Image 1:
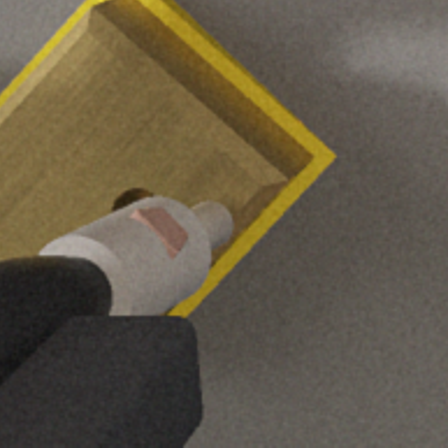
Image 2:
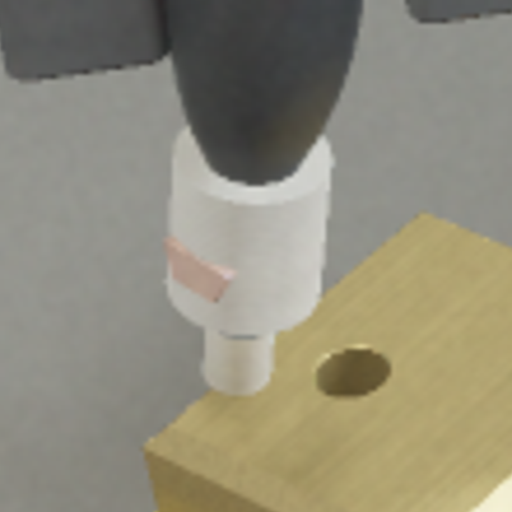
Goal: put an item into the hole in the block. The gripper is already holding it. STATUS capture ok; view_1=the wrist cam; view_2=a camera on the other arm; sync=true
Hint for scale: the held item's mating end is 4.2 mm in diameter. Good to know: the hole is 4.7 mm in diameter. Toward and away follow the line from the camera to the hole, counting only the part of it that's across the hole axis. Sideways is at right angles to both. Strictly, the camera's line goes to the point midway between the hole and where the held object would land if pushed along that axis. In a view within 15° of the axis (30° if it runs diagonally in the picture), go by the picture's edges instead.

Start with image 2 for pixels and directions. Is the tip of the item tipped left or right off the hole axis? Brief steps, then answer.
Tip at (236, 374)
20 mm back along its center line: (256, 113)
If it were straight, that would be at (181, 113)
The difference has a component of 72.9 px right
At about 17.27 px/mm, that's 72.9 / 17.27 = 4.2 mm
Its rear end leans asin(4.2 / 20) = 12° that way, so its tip points left
So: left

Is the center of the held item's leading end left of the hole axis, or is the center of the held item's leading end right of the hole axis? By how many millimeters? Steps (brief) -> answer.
Tip at (236, 374), hole at (351, 372)
Gap along the axis ≈ 0.6 mm
Pushed straight in, it lands at (238, 381)
Its miss has a component of 113.3 px left
Scale that way ≈ 16.33 px/mm
Offset = 113.3 / 16.33 = 6.9 mm
So: left, 6.9 mm

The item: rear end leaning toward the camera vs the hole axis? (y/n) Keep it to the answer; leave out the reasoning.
yes

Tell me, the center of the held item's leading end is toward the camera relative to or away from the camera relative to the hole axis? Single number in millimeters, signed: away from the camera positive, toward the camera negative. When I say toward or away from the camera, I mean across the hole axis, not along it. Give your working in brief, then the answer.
Image 2: tip at (236, 374), hole at (351, 372)
Image 1: tip at (213, 222), hole at (137, 214)
Let g be the gap along the axis, d the offset away from image 2's camera, and s the offset to the right in image 2
s ≈ -6.9 mm
In image 2 it looks 1.1 mm out along the axis: 0.77 g + 0.64 d + 0.01 s = 1.1
In image 1 it looks 4.7 mm across the axis (down is positive): 0.85 d - 0.52 s = 4.7
Solving: g = 0.4 mm, d = 1.3 mm
So: 1.3
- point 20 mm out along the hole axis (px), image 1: (16, 305)
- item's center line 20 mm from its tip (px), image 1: (52, 308)
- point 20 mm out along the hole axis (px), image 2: (303, 109)
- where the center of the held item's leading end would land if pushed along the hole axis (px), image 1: (216, 220)
